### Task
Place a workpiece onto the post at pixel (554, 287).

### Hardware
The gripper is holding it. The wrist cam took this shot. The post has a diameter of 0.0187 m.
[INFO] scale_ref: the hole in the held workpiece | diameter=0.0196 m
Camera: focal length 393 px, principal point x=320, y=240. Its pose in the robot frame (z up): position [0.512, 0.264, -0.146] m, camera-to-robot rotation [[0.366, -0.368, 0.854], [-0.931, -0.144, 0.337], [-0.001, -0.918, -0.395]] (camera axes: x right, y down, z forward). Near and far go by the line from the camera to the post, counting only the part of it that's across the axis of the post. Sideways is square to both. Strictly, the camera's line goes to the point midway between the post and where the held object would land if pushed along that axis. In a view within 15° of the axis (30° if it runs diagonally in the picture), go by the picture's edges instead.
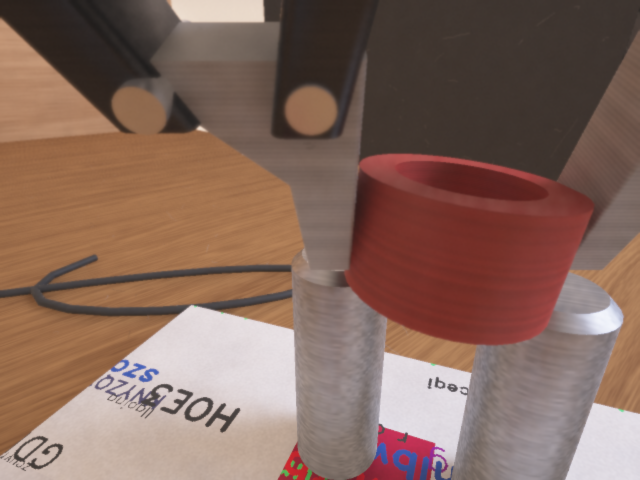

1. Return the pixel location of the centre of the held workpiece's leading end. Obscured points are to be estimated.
x=440, y=283
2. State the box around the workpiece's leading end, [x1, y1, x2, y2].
[344, 243, 548, 346]
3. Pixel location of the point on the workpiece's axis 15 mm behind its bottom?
x=465, y=187
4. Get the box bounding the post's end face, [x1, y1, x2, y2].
[503, 266, 610, 314]
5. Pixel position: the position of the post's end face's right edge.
x=610, y=298
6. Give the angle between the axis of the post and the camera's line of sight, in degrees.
64°
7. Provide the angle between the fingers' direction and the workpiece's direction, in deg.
23°
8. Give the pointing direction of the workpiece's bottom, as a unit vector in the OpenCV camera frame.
[-0.10, 0.91, 0.39]
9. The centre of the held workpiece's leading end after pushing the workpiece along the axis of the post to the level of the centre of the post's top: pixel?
x=439, y=293
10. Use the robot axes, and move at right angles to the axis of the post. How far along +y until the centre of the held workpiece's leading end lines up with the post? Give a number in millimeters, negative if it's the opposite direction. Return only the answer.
-17
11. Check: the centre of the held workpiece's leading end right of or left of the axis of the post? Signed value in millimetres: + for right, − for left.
-16
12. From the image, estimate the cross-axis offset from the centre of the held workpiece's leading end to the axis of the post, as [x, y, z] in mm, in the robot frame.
[8.4, -16.5, 0.0]
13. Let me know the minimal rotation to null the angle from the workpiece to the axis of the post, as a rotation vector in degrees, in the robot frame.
[-6, -2, 0]
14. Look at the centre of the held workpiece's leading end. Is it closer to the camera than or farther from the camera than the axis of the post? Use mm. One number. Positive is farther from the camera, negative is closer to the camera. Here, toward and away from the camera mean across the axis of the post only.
-10
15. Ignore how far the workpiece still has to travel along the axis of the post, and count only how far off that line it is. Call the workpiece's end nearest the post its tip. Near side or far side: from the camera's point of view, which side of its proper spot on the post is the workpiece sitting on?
Near side
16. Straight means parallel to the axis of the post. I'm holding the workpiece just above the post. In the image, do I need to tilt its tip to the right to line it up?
Yes
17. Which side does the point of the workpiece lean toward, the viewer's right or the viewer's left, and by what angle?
The viewer's left, 5°
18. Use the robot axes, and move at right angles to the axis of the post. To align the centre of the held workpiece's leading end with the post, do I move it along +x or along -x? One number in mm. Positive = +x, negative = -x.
+8
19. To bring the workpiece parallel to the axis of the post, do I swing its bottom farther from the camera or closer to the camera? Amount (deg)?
Farther, 3°
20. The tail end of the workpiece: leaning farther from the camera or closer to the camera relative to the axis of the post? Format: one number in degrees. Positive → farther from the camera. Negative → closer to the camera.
+3
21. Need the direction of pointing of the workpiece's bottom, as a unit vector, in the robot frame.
[-0.04, 0.10, -0.99]
